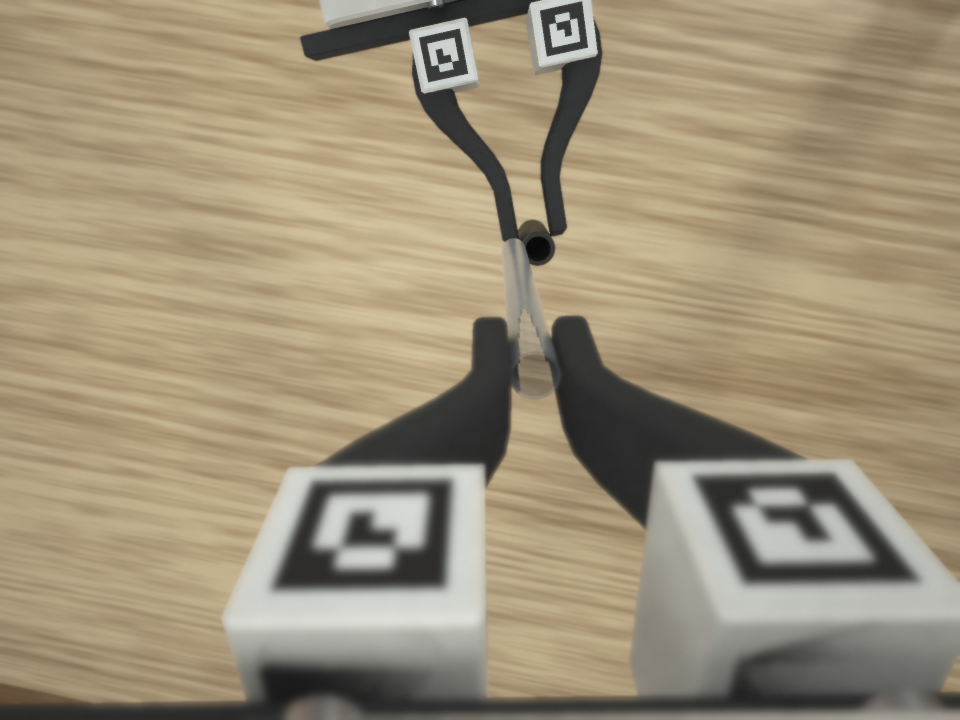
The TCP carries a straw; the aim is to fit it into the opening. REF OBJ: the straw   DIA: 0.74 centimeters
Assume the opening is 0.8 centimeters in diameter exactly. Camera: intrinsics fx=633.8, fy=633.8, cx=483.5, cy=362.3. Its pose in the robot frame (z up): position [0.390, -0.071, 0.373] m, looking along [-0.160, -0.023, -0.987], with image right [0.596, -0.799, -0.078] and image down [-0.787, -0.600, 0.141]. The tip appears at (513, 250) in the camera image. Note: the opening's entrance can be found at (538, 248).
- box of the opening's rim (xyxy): [525, 236, 550, 261]
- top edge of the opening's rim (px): (538, 236)
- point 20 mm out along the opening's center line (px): (542, 259)
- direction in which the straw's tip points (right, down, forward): [0.02, -0.33, 0.94]
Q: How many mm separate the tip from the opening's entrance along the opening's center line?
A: Unclear from nearly end-on: about 0 to 7 mm. A side view would settle it.
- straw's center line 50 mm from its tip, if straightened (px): (519, 283)
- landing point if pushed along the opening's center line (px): (513, 248)
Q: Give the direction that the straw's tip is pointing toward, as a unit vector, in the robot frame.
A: [0.12, 0.16, -0.98]
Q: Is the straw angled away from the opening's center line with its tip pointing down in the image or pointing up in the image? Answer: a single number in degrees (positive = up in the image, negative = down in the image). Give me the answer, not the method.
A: 0.0
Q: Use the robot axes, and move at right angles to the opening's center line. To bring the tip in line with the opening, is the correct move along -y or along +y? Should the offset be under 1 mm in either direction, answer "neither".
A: -y
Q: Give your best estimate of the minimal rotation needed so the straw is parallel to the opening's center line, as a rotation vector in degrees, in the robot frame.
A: [0, 0, 0]
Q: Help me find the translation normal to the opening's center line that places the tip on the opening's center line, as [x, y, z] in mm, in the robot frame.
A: [4.5, -6.5, -0.5]
